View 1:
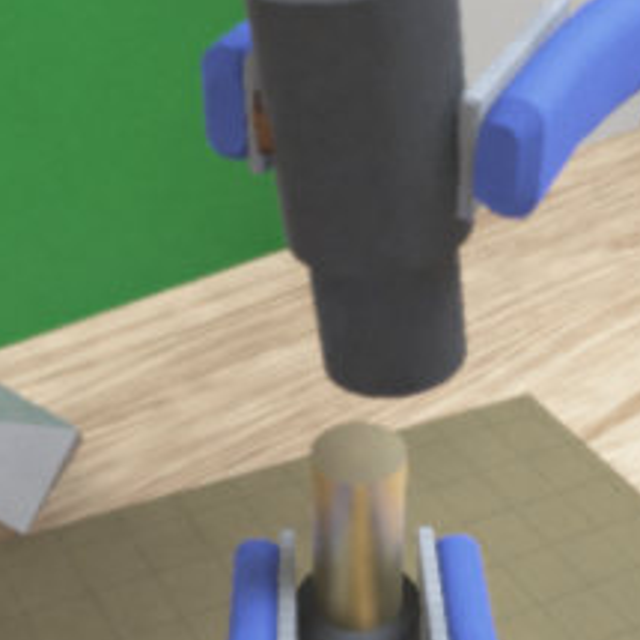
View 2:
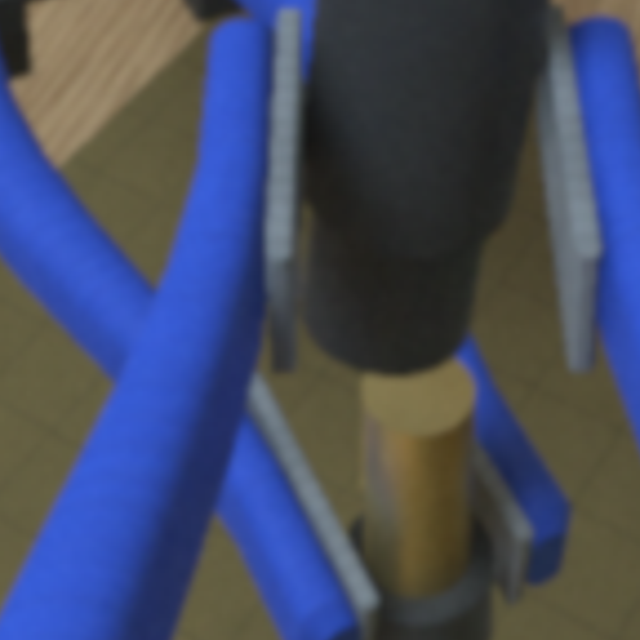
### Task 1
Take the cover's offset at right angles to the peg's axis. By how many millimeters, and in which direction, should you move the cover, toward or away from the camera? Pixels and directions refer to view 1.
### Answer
1.1 mm toward the camera

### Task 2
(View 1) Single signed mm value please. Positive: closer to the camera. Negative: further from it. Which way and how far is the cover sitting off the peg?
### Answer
-1.1

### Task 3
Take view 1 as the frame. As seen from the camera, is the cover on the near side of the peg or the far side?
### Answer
far

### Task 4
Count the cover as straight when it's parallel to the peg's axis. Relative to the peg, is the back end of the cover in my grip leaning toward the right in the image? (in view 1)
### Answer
No

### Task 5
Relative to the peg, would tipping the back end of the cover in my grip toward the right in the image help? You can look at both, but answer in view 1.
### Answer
Yes

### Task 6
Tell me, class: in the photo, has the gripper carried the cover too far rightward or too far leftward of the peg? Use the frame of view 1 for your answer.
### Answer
It has carried it too far rightward.

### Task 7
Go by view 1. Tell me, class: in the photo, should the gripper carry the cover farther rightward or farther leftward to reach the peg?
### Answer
It should carry it farther leftward.

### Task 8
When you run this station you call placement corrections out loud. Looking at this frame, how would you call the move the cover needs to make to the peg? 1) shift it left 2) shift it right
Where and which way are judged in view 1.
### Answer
1
